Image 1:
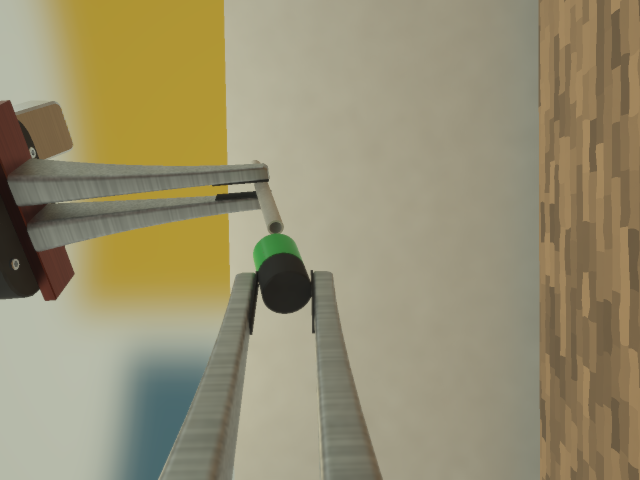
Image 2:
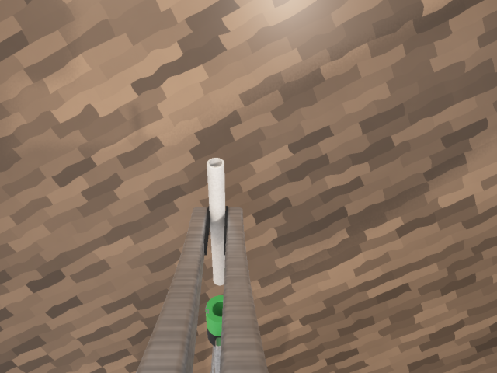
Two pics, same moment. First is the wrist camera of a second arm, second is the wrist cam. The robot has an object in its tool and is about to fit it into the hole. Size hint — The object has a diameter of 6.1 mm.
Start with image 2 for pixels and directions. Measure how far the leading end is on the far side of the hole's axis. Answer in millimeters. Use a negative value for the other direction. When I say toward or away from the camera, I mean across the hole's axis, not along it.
2.8
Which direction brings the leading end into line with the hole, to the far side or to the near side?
near side
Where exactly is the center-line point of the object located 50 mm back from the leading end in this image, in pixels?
(216,197)
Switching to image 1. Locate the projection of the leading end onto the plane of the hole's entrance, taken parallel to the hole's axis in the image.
(283,252)
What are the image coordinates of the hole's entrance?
(275,253)
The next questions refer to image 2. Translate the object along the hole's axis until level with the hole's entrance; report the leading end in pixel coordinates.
(220,303)
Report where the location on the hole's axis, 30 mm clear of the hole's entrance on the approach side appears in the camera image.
(219,269)
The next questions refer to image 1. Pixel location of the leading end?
(275,227)
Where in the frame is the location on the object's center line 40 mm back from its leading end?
(261,186)
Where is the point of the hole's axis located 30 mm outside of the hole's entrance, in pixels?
(263,215)
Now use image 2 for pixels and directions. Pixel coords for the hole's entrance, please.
(221,308)
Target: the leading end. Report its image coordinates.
(220,279)
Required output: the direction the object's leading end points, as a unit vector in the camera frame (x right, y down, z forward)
[-0.02, 0.76, 0.65]
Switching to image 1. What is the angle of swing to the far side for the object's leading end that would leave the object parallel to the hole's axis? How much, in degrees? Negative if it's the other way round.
0
